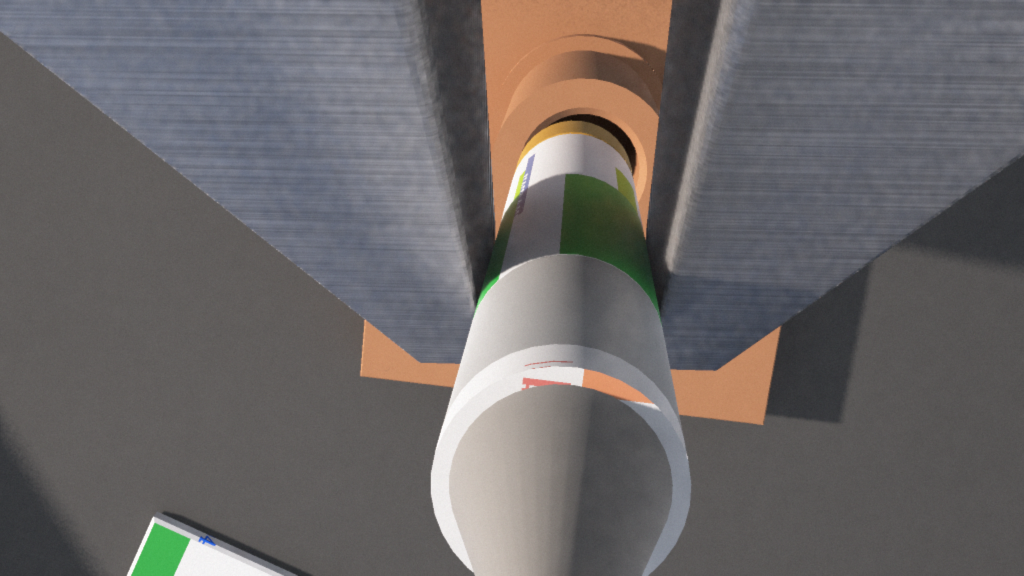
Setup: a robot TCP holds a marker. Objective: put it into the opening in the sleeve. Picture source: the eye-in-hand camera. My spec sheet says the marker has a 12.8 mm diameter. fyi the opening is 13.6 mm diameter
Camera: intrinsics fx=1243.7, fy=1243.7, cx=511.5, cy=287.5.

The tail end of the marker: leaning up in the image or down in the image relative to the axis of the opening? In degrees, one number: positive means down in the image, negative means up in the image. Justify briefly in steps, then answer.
Leading end at (573, 177)
50 mm back along its center line: (567, 310)
If it were straight, that would be at (571, 312)
The difference has a component of 1.2 px up in the image
At about 13.27 px/mm, that's 1.2 / 13.27 = 0.1 mm
Its tail end leans asin(0.1 / 50) = 0° that way
Answer: 0

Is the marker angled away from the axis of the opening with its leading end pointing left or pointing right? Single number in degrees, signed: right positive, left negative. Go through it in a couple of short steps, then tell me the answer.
Leading end at (573, 177)
50 mm back along its center line: (567, 310)
If it were straight, that would be at (571, 312)
The difference has a component of 3.6 px left
At about 13.91 px/mm, that's 3.6 / 13.91 = 0.3 mm
Its tail end leans asin(0.3 / 50) = 0° that way
Answer: 0

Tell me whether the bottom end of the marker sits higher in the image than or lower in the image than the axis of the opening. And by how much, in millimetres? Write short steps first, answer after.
Leading end at (573, 177), opening at (582, 171)
Gap along the axis ≈ 11.3 mm
Pushed straight in, it lands at (574, 158)
Its miss has a component of 12.8 px up in the image
Scale that way ≈ 8.28 px/mm
Offset = 12.8 / 8.28 = 1.5 mm
Answer: 1.5 mm higher
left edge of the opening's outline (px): (526, 171)
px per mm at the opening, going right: 8.4
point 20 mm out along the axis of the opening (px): (583, 208)
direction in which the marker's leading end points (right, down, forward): [0.06, -0.28, 0.96]
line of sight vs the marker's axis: 11°
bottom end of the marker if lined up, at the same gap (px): (583, 190)
